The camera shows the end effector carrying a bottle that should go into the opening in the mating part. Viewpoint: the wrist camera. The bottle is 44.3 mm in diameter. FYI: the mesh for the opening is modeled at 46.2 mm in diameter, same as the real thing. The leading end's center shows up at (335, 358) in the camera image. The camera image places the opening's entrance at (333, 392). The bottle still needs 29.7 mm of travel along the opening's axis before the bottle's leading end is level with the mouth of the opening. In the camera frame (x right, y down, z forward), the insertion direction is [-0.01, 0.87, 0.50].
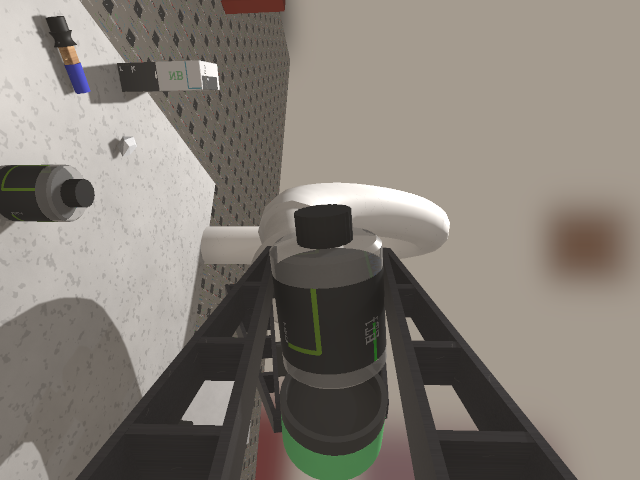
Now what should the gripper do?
Tilt the bottle's rear end 6 degrees right and 13 degrees toward the camera, pivoting on its leading end. Shift the bottle 6.6 mm away from the camera. Then slide it straight in.
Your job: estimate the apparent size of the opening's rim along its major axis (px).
96
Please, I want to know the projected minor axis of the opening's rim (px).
79
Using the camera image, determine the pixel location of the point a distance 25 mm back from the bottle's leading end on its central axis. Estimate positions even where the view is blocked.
(330, 306)
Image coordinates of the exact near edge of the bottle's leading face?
(332, 389)
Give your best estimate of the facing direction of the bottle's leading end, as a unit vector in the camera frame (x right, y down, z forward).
[0.09, 0.95, 0.29]
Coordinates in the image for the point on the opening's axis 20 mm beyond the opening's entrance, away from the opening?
(334, 362)
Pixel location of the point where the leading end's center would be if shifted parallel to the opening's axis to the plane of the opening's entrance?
(333, 403)
